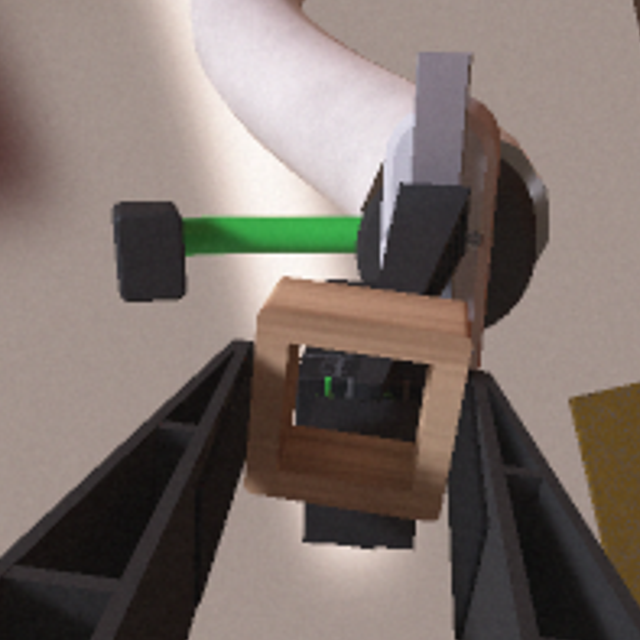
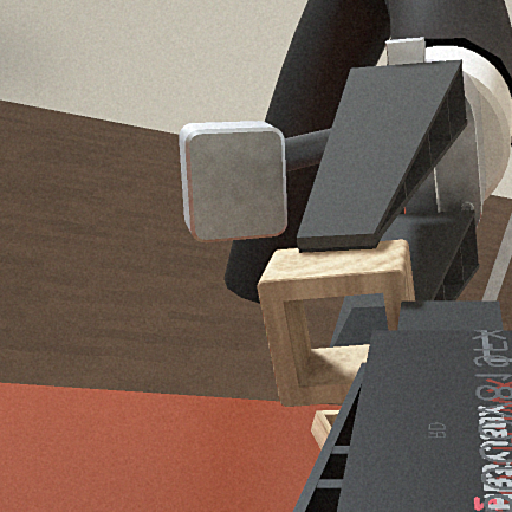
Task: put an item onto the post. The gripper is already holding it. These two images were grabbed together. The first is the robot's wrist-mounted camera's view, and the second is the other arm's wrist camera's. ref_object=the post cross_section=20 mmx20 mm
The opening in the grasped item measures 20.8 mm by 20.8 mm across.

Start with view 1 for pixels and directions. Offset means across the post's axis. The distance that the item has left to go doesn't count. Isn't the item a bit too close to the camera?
Yes

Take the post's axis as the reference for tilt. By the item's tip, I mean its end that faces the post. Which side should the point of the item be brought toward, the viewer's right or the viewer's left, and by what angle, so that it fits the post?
The viewer's left, 2°

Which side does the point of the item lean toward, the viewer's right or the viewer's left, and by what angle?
The viewer's right, 2°

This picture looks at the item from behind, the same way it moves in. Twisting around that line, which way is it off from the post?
Clockwise.

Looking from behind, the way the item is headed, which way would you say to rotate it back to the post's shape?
Counterclockwise.

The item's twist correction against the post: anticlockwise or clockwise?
The twist correction is anticlockwise.
